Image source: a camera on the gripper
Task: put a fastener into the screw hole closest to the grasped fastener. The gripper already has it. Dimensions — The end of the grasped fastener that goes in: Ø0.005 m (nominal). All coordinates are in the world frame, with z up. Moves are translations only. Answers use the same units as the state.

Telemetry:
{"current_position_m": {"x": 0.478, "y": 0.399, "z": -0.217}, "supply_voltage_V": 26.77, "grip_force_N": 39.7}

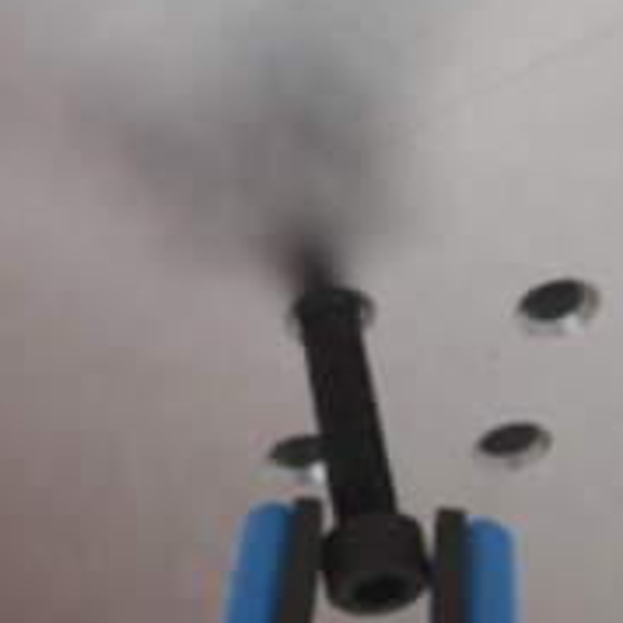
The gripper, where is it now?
{"x": 0.478, "y": 0.399, "z": -0.217}
